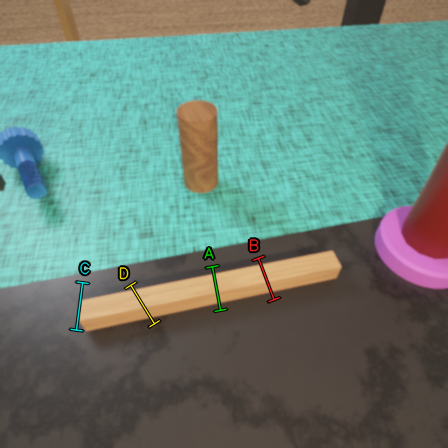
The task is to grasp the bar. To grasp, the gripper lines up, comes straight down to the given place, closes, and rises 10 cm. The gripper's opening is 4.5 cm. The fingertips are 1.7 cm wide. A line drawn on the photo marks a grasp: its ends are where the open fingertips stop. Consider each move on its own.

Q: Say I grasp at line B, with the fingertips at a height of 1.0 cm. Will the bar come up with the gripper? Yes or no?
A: Yes

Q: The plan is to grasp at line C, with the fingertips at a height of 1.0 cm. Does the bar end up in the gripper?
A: Yes

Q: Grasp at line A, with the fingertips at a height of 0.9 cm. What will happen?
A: It's held firmly, and lifts cleanly.
